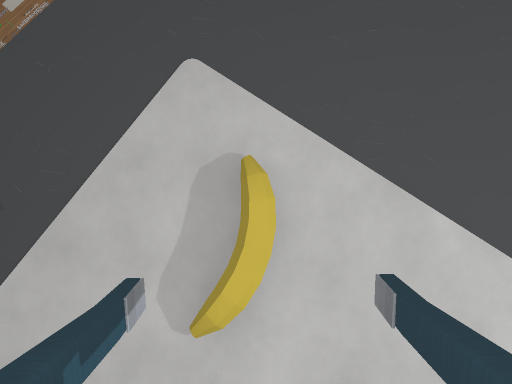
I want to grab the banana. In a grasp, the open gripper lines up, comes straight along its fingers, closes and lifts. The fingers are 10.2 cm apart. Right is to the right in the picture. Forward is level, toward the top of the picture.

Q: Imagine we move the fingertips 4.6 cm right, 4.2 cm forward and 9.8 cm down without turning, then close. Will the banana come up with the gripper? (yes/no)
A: no

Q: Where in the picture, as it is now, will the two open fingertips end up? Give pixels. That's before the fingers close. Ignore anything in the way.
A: (252, 222) and (386, 219)
